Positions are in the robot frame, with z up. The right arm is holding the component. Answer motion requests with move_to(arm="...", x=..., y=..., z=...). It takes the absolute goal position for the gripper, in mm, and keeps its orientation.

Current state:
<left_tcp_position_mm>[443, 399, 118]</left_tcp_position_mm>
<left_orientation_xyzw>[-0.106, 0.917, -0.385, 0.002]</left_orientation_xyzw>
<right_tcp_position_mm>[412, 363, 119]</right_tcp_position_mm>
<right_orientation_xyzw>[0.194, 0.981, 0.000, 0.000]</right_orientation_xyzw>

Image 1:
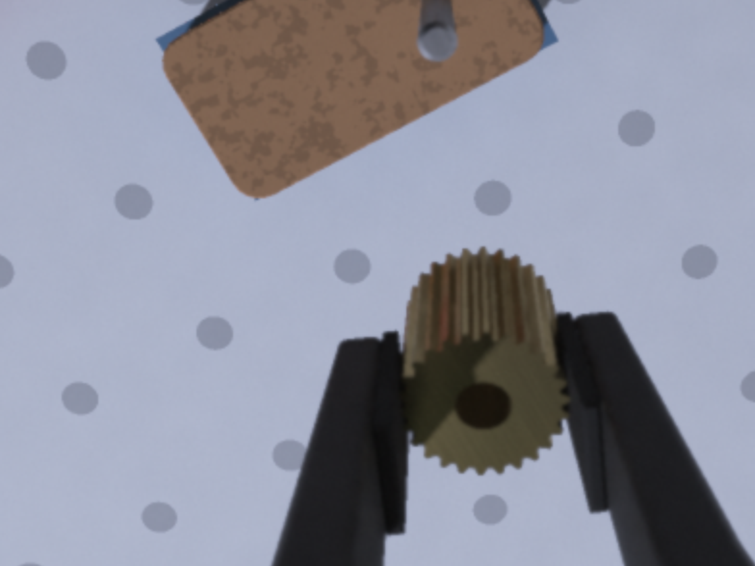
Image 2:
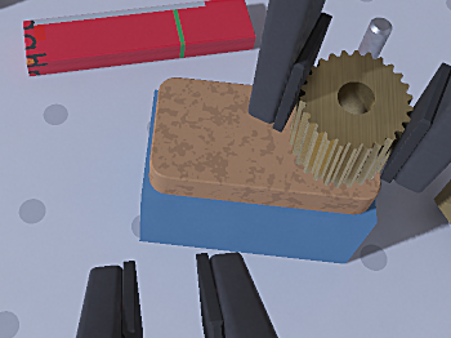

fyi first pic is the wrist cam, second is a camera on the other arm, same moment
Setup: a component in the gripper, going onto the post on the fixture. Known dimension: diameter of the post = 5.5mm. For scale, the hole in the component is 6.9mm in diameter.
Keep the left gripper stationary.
move_to(arm="left", x=443, y=399, z=118)
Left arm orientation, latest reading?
[-0.106, 0.917, -0.385, 0.002]
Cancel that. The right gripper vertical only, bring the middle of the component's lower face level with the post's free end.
move_to(arm="right", x=412, y=363, z=116)
